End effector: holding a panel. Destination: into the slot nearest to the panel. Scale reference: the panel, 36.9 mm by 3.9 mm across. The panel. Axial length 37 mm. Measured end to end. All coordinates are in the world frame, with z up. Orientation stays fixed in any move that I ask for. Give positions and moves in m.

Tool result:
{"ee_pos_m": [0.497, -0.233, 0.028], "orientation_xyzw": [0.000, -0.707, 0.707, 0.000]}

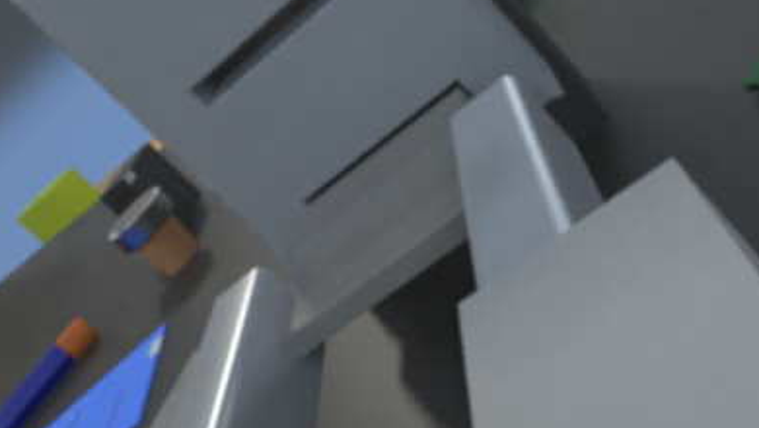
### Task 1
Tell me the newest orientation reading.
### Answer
[0.000, -0.707, 0.707, 0.000]
